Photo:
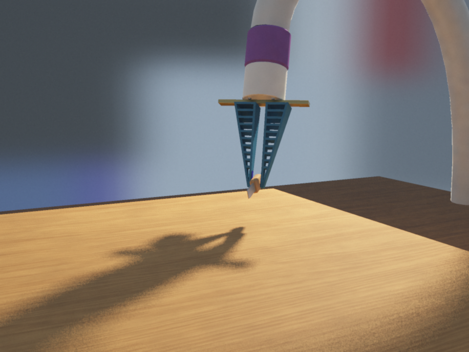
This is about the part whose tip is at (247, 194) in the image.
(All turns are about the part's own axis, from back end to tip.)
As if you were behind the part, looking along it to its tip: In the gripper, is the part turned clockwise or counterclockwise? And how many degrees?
12 degrees clockwise
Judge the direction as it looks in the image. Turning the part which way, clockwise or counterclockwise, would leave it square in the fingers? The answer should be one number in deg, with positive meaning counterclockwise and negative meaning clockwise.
-12
